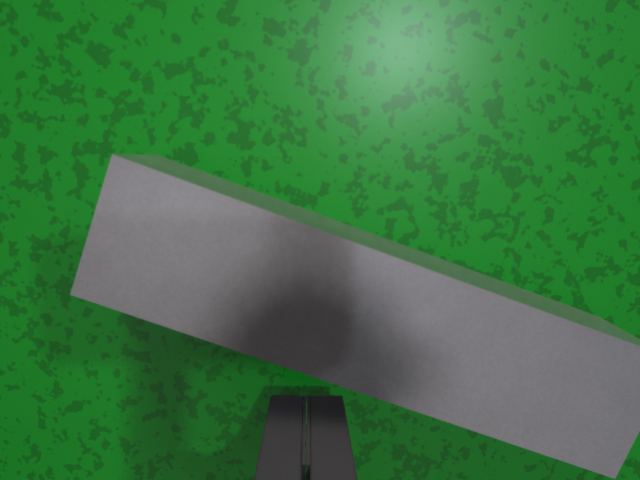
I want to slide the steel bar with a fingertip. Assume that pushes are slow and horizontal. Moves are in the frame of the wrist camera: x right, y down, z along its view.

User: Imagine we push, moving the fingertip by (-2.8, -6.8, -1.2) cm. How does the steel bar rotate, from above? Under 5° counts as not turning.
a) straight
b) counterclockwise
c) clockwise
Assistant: c

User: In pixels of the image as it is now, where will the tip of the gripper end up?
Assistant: (189, 153)

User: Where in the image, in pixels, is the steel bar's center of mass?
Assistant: (372, 307)

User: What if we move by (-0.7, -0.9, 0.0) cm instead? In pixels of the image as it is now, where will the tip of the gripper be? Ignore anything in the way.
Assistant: (281, 379)

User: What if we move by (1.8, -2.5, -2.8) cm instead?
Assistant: (389, 344)
